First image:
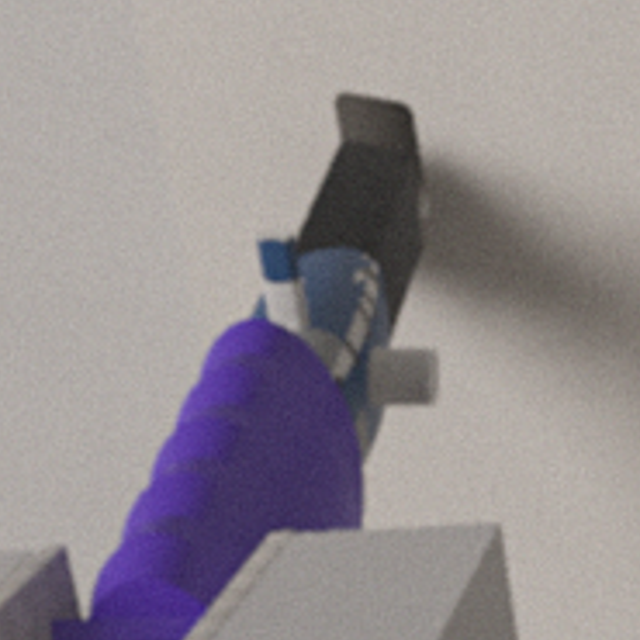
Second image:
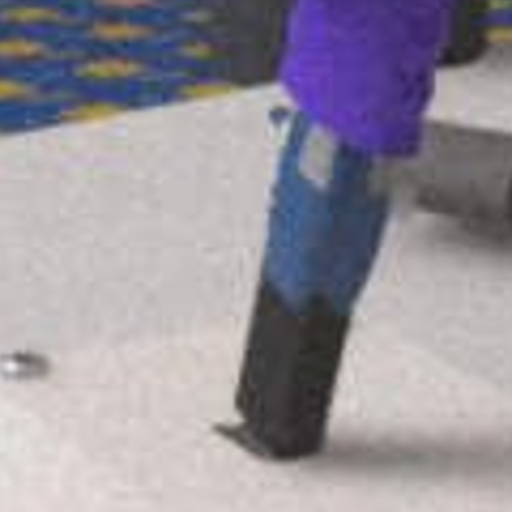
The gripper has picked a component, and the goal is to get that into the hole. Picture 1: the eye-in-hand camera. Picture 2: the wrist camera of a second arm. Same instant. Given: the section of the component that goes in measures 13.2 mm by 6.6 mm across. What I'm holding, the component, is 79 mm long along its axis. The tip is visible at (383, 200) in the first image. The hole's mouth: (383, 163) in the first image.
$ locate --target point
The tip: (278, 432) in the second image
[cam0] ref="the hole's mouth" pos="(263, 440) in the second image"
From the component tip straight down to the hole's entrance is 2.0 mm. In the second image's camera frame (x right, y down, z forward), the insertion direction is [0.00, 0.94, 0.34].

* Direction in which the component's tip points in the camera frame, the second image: [-0.15, 0.85, 0.50]
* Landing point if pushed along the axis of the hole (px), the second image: (278, 449)

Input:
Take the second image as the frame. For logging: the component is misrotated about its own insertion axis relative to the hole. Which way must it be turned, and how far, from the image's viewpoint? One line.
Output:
counterclockwise 5.5 degrees
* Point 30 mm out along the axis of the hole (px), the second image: (271, 185)
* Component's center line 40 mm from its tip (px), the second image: (349, 107)
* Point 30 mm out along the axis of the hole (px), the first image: (273, 261)

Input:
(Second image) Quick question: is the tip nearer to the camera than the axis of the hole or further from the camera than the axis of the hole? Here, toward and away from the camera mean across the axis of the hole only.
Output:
Nearer

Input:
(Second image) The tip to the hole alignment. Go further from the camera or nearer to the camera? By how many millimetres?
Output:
Further, 2.6 mm

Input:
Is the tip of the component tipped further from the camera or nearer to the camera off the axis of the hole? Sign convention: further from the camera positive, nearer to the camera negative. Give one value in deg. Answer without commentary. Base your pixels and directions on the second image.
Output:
9.8

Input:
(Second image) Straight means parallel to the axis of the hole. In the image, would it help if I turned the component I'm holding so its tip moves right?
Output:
Yes

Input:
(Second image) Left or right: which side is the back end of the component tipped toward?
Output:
Right
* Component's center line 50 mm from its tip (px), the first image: (247, 548)
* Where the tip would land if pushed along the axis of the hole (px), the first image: (389, 194)

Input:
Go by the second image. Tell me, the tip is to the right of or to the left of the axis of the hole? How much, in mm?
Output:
Right, 1.6 mm
